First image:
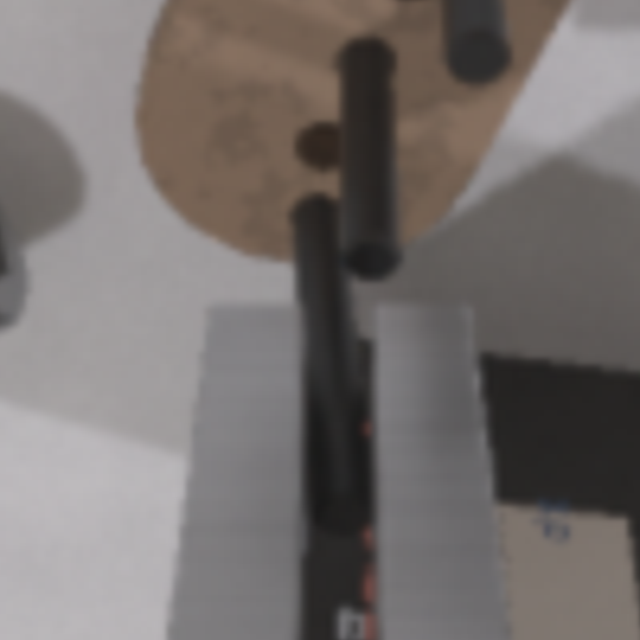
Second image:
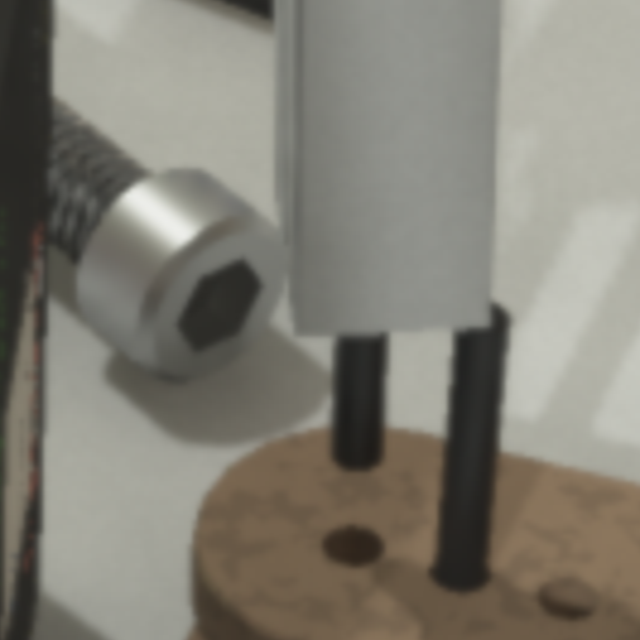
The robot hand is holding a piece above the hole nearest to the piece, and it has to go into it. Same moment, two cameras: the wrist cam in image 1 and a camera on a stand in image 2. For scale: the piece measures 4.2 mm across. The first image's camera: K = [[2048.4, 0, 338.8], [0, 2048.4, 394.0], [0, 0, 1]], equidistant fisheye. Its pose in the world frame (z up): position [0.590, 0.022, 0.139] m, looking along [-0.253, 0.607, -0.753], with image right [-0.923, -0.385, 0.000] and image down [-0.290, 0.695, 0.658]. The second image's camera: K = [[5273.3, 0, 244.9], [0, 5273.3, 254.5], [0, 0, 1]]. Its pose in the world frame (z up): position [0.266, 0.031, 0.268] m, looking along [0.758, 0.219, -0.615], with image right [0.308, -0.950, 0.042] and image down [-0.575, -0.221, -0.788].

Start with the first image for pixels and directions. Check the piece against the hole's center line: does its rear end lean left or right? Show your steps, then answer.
Tip at (316, 211)
30 mm back along its center line: (343, 500)
If it were straight, that would be at (312, 491)
The difference has a component of 31.7 px right
At about 15.77 px/mm, that's 31.7 / 15.77 = 2.0 mm
Its rear end leans asin(2.0 / 30) = 4° that way, so its tip points left
So: Right
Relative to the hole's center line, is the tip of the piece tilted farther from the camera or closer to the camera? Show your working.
If it were straight, the piece would be seen about 36° from end-on
It's seen about 38° from end-on
Its rear end leans 38 - 36 = 2° farther from the camera, so its tip points closer to the camera
So: Closer
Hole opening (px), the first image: (324, 146)
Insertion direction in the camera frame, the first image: [0.00, -0.66, 0.75]
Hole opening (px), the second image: (353, 546)
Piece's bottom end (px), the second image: (356, 457)
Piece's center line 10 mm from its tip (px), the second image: (361, 359)
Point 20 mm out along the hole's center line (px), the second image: (368, 339)
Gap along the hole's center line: 8.3 mm
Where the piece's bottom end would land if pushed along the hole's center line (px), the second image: (350, 541)
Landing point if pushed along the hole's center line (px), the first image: (317, 148)
